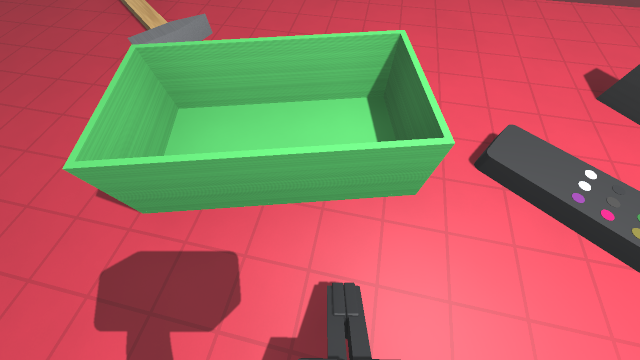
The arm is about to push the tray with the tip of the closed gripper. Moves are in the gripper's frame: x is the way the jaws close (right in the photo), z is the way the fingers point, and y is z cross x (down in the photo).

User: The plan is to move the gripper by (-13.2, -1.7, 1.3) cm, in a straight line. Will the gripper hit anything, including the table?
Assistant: No.
